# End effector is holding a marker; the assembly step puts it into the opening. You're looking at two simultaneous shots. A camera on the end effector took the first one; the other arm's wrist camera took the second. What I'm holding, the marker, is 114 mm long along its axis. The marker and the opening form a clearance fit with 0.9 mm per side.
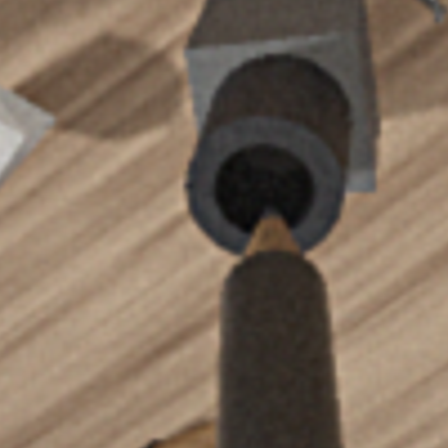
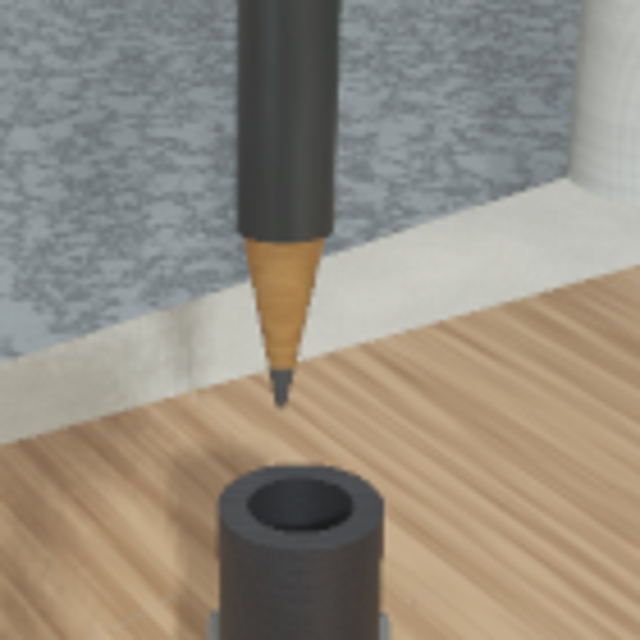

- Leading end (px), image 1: (271, 211)
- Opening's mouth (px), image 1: (264, 191)
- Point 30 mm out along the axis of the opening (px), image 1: (241, 285)
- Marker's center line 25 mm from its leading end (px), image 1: (274, 296)
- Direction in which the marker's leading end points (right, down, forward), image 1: [0.01, -0.19, 0.98]
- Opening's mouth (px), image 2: (300, 504)
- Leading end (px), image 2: (280, 406)
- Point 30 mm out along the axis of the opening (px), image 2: (302, 307)
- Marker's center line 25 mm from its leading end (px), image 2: (284, 229)
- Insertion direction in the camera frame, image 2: [0.05, 0.87, 0.50]
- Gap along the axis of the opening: 13.9 mm
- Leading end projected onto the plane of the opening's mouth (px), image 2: (280, 494)
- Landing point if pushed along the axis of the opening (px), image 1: (280, 171)

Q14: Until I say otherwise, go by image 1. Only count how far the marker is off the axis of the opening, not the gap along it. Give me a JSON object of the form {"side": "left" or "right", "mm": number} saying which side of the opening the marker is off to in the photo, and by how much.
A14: {"side": "right", "mm": 1.6}

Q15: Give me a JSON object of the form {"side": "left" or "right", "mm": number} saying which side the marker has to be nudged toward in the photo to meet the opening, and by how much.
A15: {"side": "left", "mm": 1.6}

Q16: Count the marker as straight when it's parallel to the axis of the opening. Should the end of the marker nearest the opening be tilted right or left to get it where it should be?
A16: right

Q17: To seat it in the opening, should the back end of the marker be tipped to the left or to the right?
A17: left

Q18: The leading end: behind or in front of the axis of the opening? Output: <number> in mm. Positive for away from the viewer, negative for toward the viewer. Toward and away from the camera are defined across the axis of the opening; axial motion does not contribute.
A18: -3.6

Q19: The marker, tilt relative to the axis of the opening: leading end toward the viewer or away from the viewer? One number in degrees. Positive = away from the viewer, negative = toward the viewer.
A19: 1

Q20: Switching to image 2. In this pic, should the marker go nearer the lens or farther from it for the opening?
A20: Nearer

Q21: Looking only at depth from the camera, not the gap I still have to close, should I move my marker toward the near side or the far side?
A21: Toward the near side.
